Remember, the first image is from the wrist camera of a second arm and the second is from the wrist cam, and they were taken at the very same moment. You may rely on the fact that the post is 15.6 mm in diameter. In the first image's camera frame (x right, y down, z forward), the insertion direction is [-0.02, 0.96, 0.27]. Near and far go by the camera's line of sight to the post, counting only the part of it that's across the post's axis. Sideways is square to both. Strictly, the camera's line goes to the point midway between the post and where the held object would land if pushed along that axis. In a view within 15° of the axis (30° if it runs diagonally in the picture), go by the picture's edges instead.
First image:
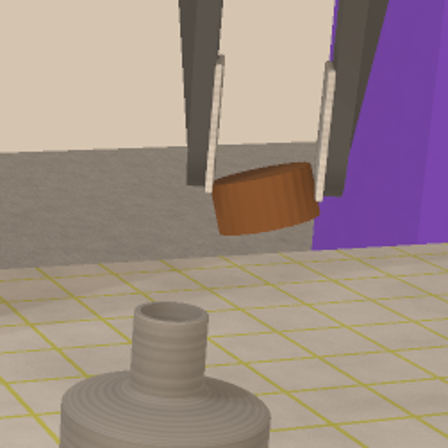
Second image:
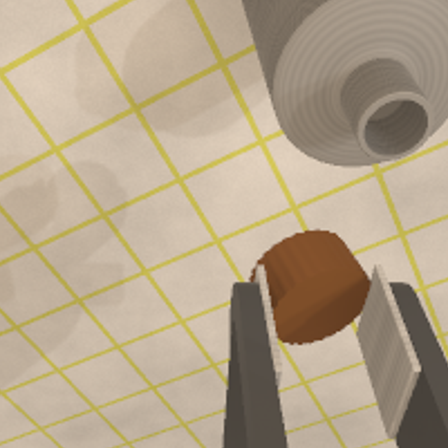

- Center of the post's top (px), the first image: [171, 311]
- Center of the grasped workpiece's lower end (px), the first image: [269, 223]
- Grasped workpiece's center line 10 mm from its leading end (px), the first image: [260, 179]
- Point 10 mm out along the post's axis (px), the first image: [174, 265]
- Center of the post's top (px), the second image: [395, 128]
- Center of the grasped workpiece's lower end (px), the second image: [297, 269]
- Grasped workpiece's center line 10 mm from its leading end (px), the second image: [318, 303]
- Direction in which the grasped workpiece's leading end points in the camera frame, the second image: [-0.28, -0.70, 0.66]
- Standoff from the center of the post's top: 14.4 mm
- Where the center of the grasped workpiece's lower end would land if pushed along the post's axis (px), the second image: [287, 229]
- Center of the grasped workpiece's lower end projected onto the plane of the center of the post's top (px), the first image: [264, 286]
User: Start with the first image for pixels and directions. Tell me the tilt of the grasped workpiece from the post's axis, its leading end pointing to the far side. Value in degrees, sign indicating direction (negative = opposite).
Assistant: -5
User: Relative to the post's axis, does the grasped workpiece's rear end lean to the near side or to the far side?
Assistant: Far side
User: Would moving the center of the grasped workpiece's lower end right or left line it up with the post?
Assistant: Left
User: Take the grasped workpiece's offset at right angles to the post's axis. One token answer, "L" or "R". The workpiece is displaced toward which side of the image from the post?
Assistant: R
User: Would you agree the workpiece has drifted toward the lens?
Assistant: No
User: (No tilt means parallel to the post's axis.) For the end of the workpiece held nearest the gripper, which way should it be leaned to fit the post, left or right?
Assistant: right
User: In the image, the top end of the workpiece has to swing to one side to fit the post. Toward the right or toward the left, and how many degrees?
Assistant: Toward the right, 15°
